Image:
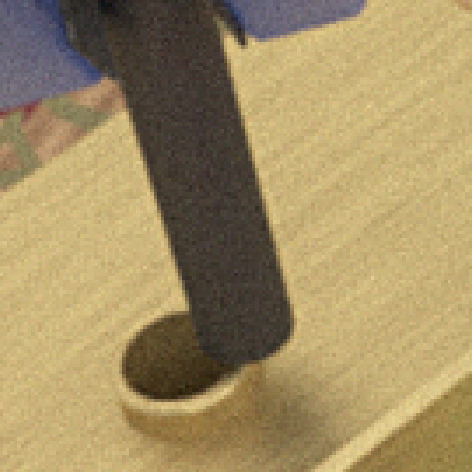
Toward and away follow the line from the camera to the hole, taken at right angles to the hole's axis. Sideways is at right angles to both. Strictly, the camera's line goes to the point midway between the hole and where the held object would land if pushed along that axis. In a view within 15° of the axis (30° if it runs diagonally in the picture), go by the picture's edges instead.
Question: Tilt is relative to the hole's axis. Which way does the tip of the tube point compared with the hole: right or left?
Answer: Left
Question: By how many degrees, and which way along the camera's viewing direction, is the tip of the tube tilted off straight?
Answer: 3° away from the camera
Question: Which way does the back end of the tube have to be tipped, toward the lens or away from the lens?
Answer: Away from the lens
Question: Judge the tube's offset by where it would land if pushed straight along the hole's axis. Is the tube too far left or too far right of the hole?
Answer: right
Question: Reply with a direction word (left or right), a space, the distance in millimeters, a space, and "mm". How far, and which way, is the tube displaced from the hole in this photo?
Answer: right 7.0 mm
